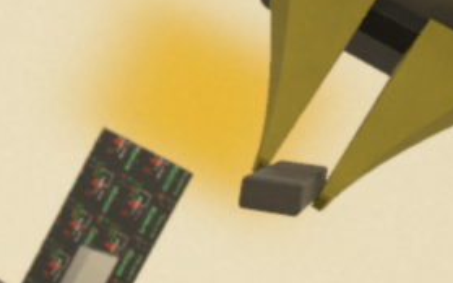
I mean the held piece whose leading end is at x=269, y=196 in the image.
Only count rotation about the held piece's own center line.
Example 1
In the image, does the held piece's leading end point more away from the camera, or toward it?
Toward

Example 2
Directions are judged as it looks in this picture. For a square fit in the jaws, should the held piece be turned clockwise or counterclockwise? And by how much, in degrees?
23.1° clockwise
